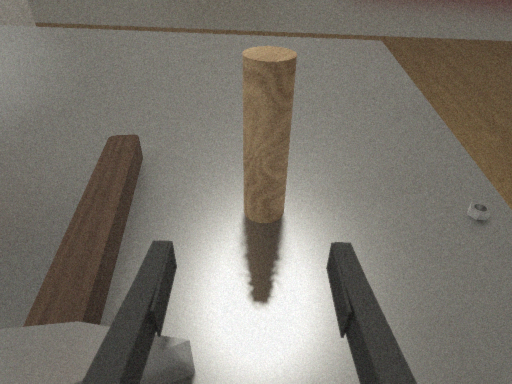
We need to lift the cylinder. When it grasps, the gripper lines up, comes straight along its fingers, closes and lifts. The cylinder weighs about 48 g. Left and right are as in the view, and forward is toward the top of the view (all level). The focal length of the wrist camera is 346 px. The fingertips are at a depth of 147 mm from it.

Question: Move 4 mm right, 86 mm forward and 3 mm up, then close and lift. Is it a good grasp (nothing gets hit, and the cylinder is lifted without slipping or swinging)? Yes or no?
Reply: No

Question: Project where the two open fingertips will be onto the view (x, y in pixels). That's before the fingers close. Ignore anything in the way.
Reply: [207, 147] and [312, 148]

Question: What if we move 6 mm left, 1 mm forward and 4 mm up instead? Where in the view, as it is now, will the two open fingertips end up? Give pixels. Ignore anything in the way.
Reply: [159, 245] and [314, 246]

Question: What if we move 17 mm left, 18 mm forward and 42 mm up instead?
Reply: [127, 144] and [293, 146]

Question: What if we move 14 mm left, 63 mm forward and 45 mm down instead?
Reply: [180, 228] and [280, 229]

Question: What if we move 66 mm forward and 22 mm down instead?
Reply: [199, 199] and [305, 200]

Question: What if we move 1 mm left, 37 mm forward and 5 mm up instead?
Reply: [185, 191] and [315, 193]

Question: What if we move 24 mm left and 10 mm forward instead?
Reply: [125, 237] and [272, 238]

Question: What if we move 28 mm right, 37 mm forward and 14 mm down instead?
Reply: [244, 220] and [365, 221]

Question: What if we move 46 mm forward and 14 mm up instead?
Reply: [188, 166] and [317, 167]
